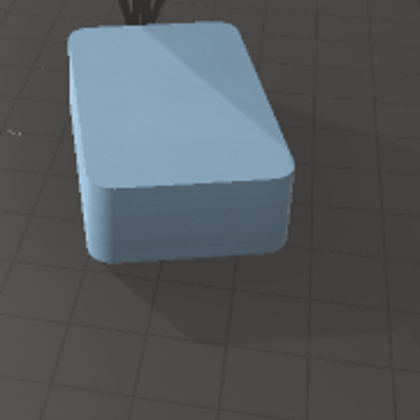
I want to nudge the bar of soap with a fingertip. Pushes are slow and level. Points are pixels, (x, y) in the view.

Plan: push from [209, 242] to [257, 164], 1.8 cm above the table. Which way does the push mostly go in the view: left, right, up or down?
up

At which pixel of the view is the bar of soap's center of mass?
[169, 129]

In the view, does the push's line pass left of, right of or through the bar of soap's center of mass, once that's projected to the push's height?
Right of it

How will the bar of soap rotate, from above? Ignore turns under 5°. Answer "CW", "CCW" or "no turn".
CCW
